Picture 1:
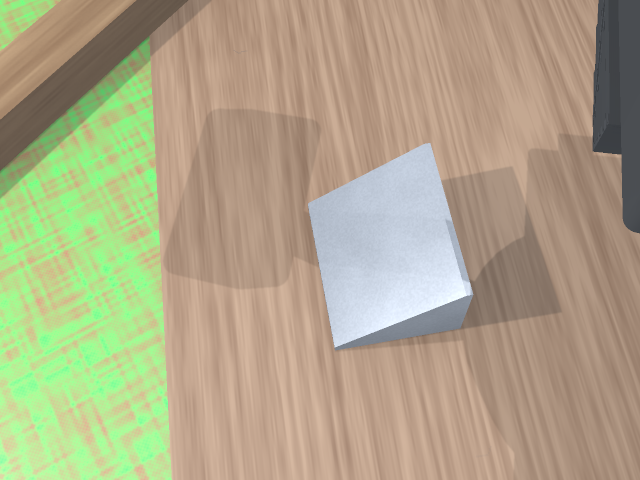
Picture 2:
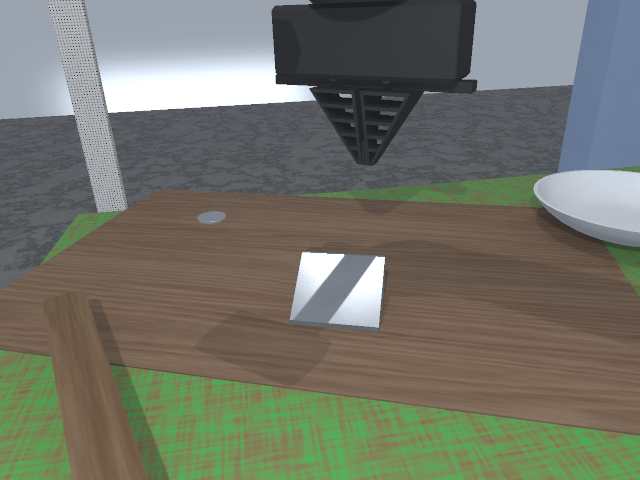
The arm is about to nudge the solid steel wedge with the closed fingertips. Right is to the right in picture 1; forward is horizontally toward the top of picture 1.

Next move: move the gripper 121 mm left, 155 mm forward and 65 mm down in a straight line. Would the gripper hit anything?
Yes.
